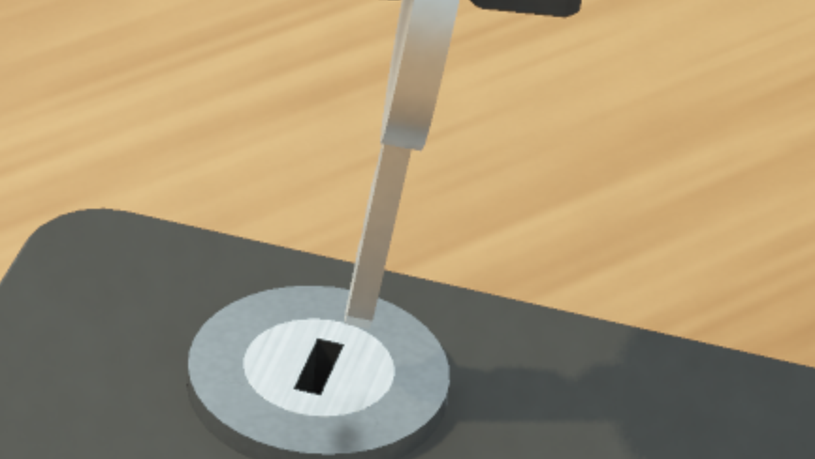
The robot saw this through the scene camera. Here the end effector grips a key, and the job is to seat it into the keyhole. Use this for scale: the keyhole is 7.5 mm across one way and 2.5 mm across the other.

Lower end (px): (357, 318)
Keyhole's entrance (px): (319, 366)
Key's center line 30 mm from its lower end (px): (422, 26)
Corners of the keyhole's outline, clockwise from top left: (317, 338), (344, 344), (320, 396), (292, 389)
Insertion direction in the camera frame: [-0.05, 0.73, 0.68]
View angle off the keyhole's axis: 50.3°
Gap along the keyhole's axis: 6.6 mm
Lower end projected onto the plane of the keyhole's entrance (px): (352, 377)
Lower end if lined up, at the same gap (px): (323, 307)
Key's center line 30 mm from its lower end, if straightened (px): (385, 17)
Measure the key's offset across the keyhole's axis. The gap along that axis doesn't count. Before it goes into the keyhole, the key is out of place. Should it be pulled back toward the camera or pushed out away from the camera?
Pushed out
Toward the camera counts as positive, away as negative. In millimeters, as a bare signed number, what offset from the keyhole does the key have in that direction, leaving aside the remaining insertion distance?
1.0
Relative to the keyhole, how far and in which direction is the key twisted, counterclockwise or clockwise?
It's twisted 10.8° counterclockwise.
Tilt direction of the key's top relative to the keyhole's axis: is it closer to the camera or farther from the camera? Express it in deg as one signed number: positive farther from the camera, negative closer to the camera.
-1.2
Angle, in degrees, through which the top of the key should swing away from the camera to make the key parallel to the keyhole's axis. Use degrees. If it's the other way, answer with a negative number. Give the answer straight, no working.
1.2
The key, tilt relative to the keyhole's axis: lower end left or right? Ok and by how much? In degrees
Left, 5.5°
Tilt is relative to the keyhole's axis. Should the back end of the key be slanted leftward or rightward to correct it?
It should be slanted leftward.
